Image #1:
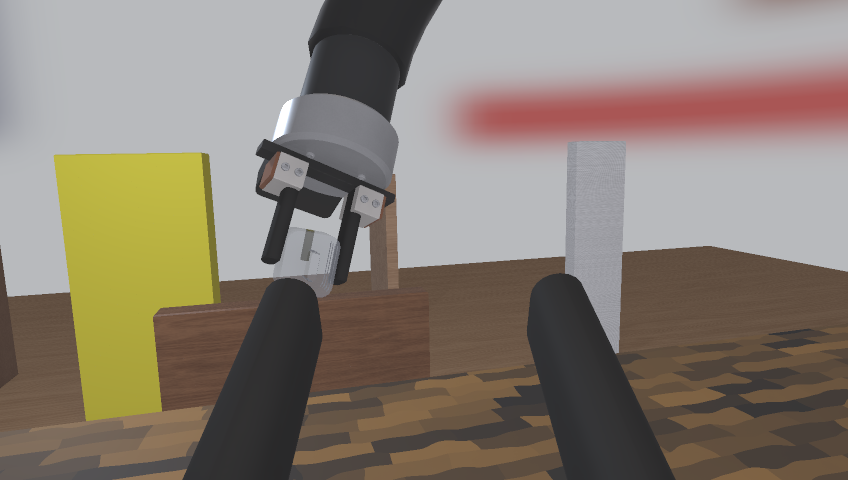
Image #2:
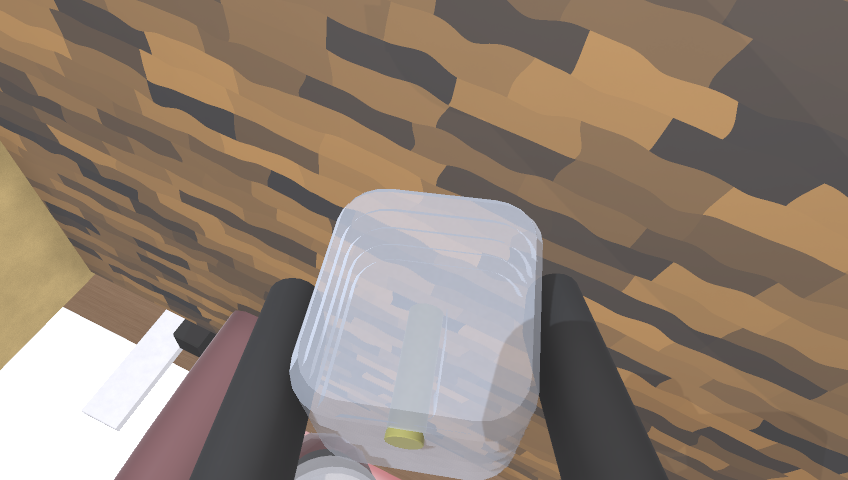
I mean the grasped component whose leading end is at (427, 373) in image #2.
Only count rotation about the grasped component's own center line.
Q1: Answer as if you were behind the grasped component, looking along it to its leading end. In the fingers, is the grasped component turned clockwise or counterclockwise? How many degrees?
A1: 10 degrees clockwise
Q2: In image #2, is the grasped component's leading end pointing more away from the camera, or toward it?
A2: away
